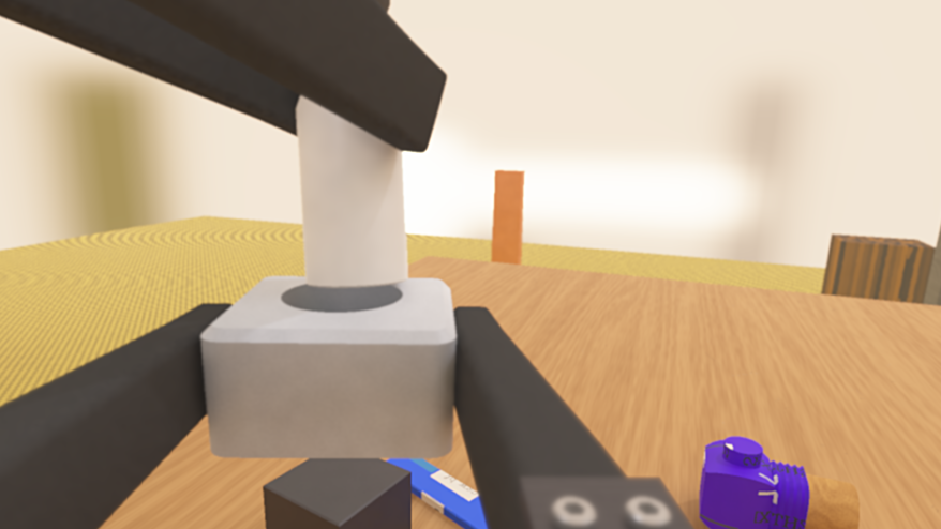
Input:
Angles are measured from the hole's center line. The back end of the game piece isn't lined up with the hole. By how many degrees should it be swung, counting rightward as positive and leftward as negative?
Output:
+2°
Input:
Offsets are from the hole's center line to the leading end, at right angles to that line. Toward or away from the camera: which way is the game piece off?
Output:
Away from the camera
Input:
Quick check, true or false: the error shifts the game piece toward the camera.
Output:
False
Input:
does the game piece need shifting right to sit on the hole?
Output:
no
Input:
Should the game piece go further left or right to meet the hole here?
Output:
left
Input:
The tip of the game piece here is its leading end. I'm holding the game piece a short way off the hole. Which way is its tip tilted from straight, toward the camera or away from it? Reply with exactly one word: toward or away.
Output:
toward
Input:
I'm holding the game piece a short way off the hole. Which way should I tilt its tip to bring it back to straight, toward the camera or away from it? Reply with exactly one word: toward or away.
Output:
away
